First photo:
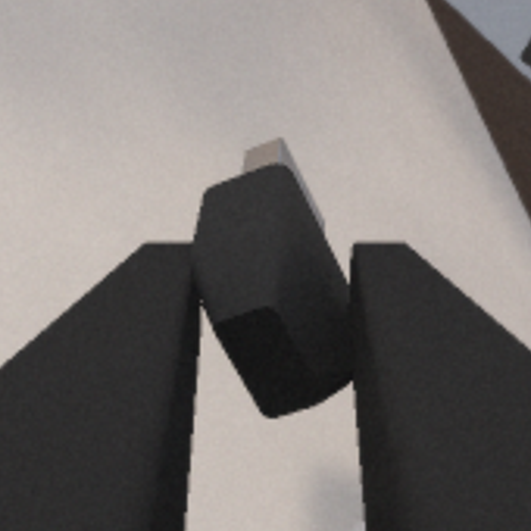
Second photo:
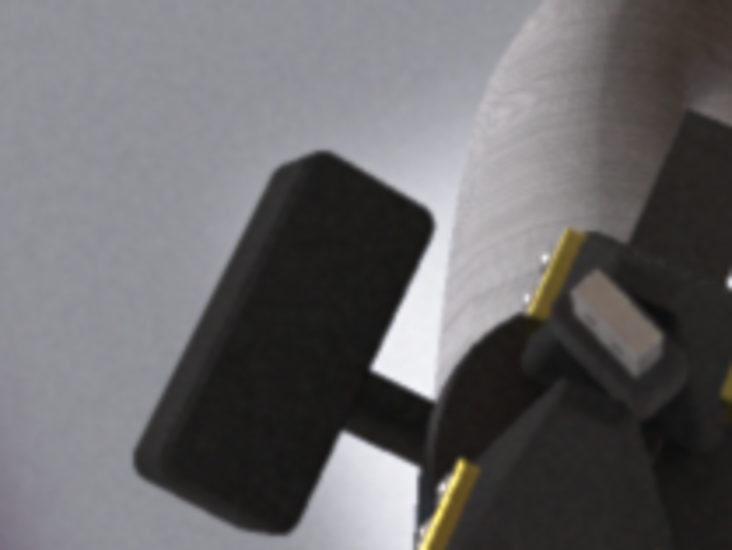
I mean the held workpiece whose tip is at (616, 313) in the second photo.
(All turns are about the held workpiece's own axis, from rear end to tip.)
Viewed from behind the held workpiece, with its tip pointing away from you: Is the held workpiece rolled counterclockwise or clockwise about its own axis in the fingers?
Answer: counterclockwise
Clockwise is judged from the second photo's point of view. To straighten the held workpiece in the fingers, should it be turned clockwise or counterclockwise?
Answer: counterclockwise
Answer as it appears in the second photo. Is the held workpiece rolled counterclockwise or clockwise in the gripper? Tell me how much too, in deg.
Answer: clockwise, 24°
